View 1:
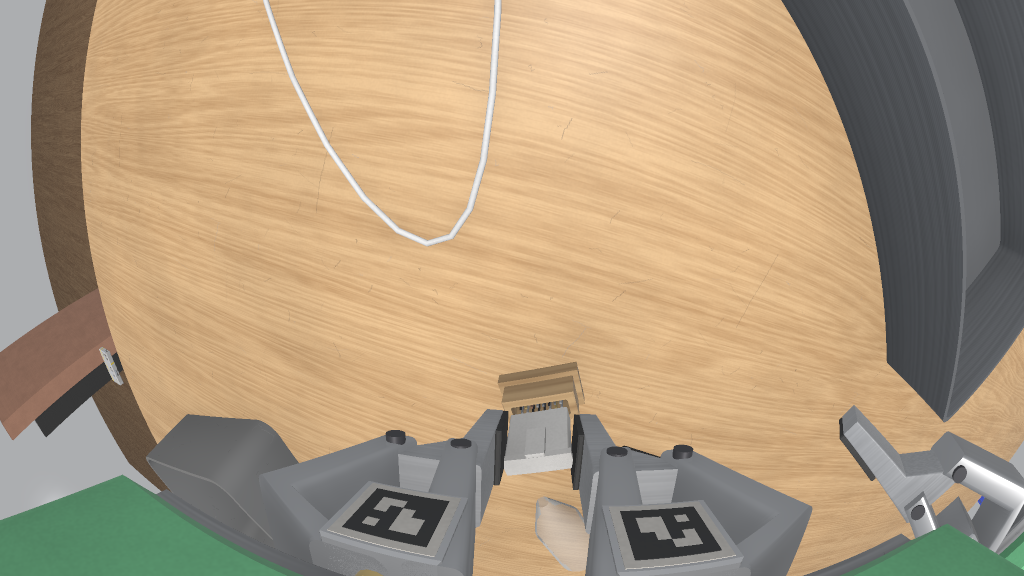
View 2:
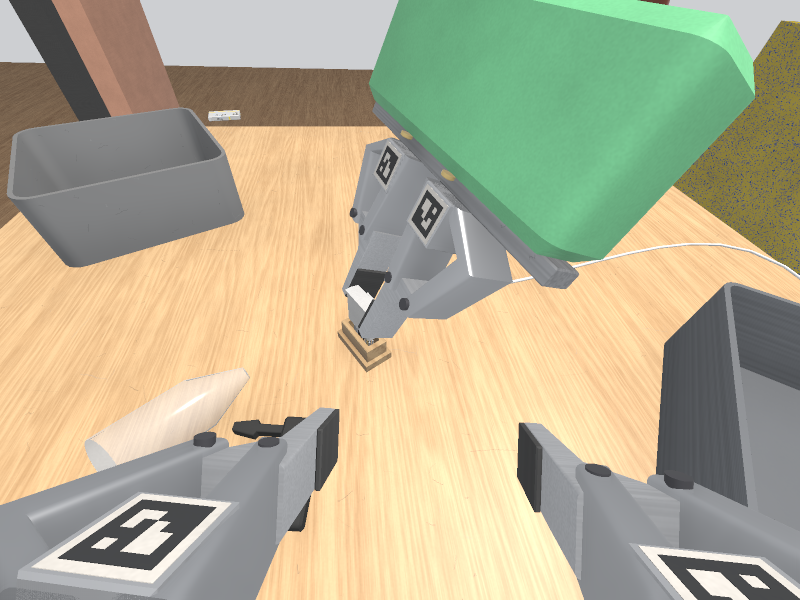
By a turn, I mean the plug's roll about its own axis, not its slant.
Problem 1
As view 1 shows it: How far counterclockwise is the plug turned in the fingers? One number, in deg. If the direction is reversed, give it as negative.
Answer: 15
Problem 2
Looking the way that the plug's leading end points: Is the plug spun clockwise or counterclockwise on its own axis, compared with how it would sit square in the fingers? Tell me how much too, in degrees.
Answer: 15 degrees counterclockwise
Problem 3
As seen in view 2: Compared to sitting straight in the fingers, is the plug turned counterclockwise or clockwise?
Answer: Counterclockwise
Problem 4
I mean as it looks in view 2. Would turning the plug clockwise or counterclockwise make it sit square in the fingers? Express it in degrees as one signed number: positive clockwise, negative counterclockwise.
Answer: 15
